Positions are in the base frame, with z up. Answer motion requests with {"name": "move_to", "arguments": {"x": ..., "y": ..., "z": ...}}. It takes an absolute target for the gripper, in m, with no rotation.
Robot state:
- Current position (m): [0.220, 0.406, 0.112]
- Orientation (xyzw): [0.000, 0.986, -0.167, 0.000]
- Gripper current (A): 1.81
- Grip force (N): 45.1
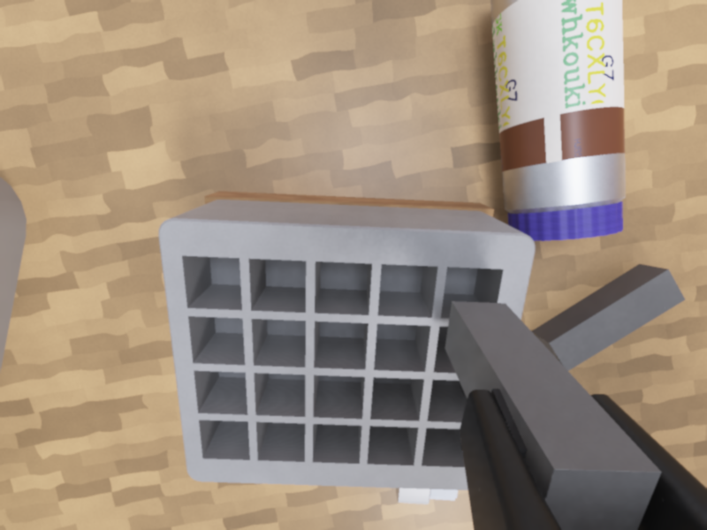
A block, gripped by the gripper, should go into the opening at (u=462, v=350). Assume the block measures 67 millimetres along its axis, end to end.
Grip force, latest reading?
45.1 N

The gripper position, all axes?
[0.220, 0.406, 0.112]

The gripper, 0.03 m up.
{"name": "move_to", "arguments": {"x": 0.220, "y": 0.406, "z": 0.142}}
